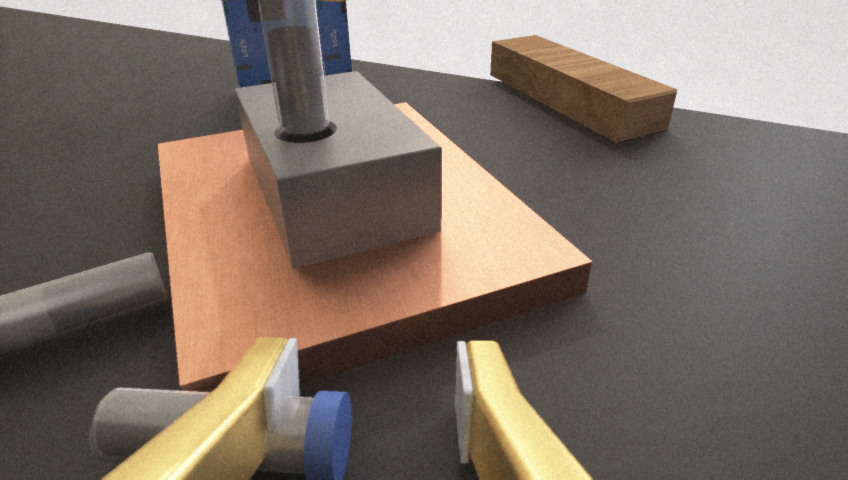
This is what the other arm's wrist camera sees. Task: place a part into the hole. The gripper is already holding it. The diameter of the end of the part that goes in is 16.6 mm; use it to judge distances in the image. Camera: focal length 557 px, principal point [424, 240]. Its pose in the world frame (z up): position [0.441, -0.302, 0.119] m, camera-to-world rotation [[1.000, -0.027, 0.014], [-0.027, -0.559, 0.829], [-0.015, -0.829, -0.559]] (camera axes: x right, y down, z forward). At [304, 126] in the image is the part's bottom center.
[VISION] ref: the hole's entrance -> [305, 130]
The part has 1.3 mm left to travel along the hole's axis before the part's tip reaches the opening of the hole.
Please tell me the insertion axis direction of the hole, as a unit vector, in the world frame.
[0.00, 0.00, -1.00]
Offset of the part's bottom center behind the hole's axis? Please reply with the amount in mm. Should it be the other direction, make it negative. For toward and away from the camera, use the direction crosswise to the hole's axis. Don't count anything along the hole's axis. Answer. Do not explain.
-0.2
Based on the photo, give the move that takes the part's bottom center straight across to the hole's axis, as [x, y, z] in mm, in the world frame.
[0.2, 0.3, 0.0]
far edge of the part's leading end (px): [303, 118]
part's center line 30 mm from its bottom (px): [291, 34]
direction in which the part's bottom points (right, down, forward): [0.01, 0.83, 0.56]
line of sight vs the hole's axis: 68°
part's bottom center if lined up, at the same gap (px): [305, 126]
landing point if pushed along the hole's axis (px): [305, 130]
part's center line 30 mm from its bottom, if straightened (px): [291, 34]
